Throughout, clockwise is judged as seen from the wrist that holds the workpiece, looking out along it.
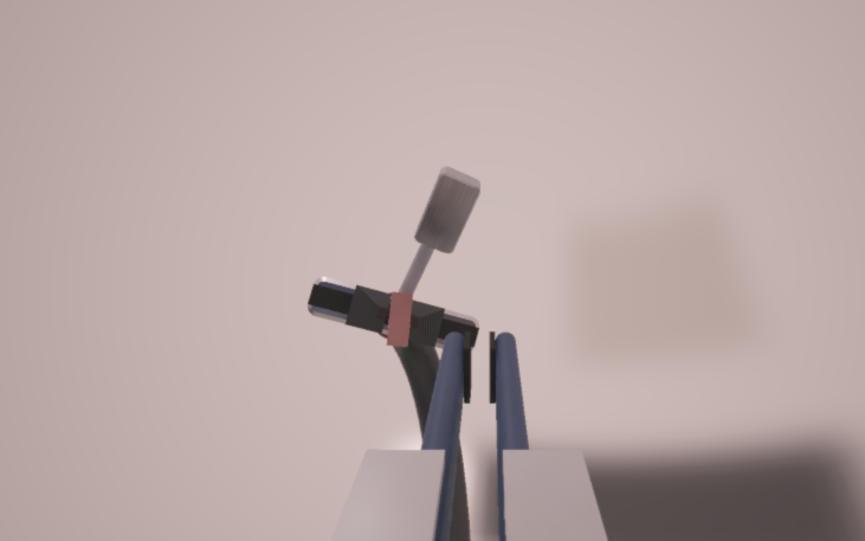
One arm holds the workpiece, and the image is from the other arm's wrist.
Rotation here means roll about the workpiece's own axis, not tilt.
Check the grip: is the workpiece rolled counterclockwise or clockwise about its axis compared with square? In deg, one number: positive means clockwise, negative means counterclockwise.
9.6
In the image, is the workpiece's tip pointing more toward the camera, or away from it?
toward
